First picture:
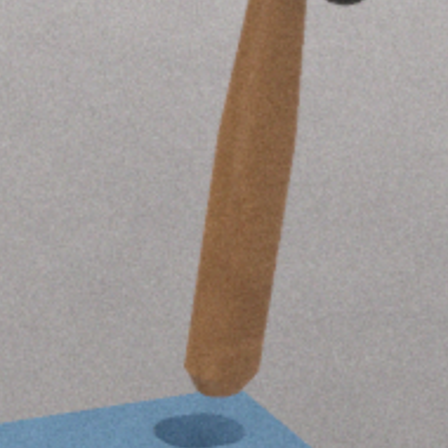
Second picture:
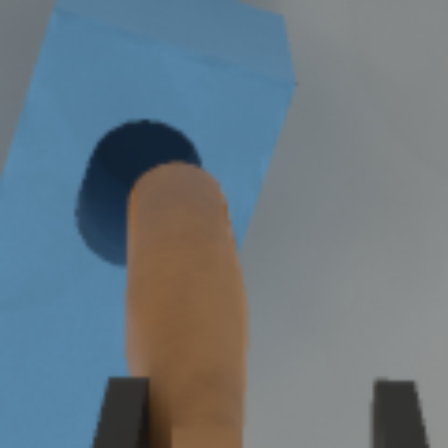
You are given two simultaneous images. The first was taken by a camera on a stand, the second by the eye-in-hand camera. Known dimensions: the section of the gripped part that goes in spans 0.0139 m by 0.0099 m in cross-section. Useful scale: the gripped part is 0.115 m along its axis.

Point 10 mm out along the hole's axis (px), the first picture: [203, 377]
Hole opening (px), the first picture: [199, 430]
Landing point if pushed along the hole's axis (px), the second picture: [177, 199]
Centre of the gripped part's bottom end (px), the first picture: [218, 388]
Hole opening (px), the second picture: [139, 194]
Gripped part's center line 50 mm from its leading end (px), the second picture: [188, 349]
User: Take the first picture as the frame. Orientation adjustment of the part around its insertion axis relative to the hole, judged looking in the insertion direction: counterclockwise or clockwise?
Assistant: clockwise
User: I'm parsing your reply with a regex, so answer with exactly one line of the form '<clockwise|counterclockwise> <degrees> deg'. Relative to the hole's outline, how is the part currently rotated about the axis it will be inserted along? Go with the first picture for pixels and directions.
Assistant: counterclockwise 18 deg
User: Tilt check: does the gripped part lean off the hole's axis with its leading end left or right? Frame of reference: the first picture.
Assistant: Left
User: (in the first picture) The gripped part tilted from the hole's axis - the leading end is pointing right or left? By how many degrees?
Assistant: Left, 4°
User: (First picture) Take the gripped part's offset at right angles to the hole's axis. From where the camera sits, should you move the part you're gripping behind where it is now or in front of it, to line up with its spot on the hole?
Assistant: Behind
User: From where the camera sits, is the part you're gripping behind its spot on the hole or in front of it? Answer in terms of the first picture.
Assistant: In front
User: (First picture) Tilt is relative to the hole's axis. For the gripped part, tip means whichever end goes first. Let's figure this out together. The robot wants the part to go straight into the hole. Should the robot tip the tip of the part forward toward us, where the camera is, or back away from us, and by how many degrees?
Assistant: Back away from us, 2 degrees.
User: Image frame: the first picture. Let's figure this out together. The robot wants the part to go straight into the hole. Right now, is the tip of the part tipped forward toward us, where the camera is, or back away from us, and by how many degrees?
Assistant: Forward toward us, 2 degrees.
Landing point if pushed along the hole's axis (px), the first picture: [214, 440]
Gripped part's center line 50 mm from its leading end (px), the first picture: [262, 103]
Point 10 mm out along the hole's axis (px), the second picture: [136, 219]
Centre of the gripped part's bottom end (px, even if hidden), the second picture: [176, 223]
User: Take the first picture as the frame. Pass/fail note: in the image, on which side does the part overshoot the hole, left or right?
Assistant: Right
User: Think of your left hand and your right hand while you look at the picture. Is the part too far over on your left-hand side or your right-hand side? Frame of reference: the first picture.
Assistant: It's too far over on the right-hand side.
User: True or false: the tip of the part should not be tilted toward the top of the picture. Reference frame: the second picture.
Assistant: False
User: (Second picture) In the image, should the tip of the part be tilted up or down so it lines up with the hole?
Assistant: up
